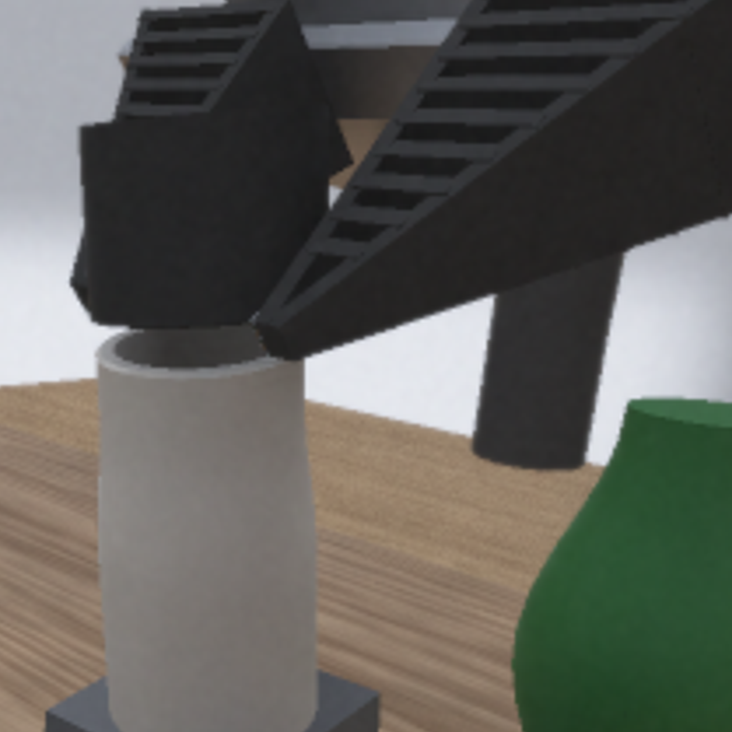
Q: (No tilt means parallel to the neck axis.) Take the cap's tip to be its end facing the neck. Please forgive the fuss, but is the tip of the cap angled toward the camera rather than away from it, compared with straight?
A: Yes
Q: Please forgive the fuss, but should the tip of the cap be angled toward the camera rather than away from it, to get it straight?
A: No
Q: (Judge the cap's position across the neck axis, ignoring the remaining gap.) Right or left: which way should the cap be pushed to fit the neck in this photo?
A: It should be pushed to the left.
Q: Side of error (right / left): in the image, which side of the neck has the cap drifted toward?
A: Right
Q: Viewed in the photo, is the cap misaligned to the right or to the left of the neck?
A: Right
